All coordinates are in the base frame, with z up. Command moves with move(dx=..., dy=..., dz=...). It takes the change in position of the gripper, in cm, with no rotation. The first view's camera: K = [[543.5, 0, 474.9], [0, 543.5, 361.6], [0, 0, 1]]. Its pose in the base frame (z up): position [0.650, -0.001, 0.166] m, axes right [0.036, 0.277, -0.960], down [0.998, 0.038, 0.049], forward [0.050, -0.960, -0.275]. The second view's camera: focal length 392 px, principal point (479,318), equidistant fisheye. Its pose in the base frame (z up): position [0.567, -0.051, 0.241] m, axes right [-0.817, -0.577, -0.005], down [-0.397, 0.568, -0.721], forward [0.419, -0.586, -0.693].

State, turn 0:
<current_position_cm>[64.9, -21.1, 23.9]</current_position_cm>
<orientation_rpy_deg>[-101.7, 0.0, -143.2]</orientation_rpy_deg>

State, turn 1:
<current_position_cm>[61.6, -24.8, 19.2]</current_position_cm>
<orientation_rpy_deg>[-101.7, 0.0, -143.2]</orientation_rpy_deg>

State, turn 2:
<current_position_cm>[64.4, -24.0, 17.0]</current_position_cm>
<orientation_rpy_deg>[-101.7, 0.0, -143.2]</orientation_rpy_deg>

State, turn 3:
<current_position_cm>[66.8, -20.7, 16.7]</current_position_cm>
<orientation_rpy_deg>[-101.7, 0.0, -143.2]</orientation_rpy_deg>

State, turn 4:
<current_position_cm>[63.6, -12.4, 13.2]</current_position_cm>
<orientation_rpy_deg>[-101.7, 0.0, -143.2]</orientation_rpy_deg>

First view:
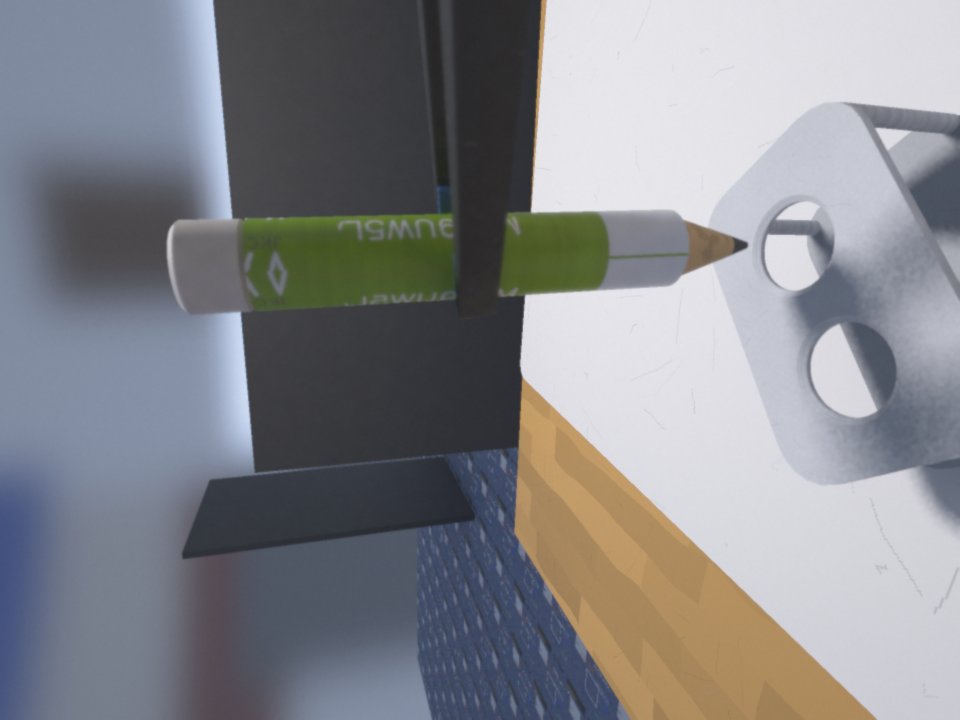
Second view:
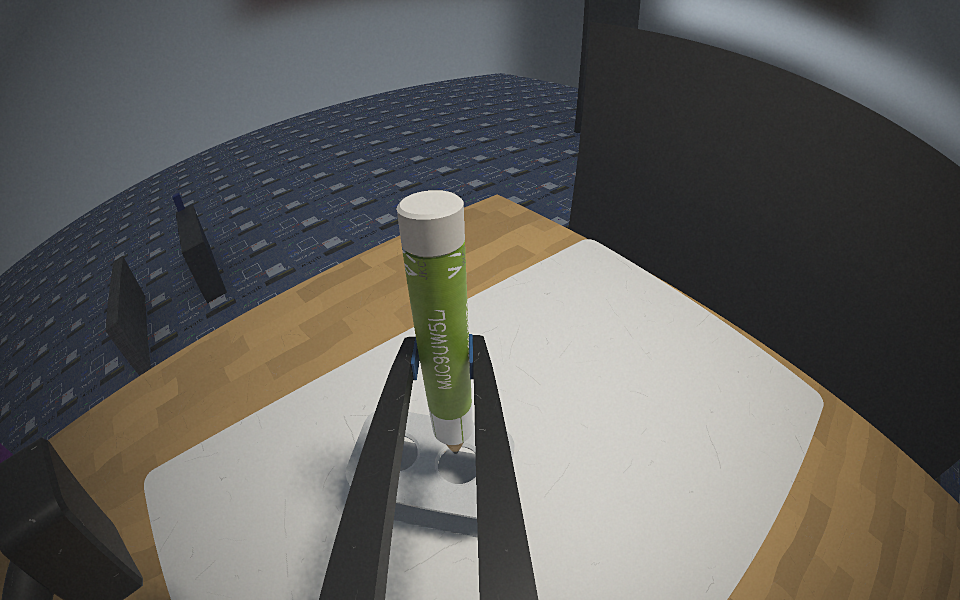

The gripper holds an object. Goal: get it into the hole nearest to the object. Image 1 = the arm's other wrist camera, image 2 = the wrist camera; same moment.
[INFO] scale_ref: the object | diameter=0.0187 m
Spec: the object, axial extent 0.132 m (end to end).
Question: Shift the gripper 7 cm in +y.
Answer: move(dx=0.0, dy=7.0, dz=0.0)
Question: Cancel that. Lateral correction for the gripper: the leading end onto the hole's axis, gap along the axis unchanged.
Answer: move(dx=0.0, dy=-0.1, dz=0.0)
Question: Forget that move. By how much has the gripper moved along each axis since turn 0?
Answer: [-1.3, 8.7, -10.7]
